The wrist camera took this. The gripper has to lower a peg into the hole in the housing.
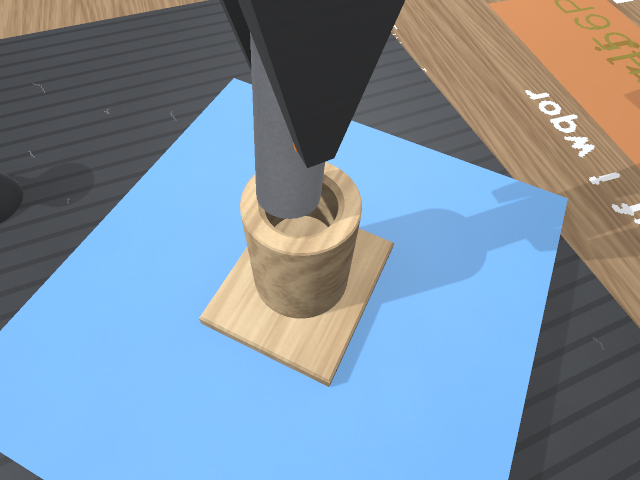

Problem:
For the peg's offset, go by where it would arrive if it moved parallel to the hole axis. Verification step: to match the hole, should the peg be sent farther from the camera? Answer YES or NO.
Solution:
YES

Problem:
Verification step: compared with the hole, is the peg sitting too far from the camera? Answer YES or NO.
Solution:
NO

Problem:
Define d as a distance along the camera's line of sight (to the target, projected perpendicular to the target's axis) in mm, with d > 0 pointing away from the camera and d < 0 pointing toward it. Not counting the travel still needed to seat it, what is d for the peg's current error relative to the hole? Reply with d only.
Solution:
-1.4

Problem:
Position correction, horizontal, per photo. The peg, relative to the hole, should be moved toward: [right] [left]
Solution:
Right

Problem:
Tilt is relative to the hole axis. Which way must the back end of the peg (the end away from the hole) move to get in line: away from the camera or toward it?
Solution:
Toward it

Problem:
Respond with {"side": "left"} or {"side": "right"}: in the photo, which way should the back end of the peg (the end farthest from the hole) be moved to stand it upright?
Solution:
{"side": "left"}

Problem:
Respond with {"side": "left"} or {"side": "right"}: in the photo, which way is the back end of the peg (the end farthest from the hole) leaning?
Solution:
{"side": "right"}

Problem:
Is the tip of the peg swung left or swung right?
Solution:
It's swung left.
